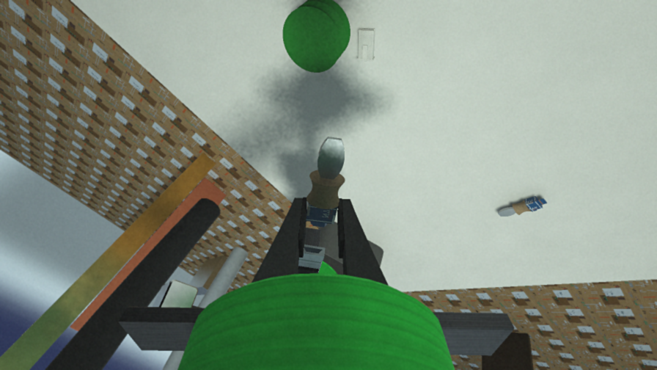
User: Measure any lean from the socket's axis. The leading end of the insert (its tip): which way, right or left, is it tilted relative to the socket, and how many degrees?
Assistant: Right, 3°
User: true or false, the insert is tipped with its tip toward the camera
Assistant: true
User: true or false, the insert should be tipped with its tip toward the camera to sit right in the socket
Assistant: false
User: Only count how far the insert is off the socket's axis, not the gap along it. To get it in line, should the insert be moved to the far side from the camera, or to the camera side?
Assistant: To the camera side, 9.5 mm.
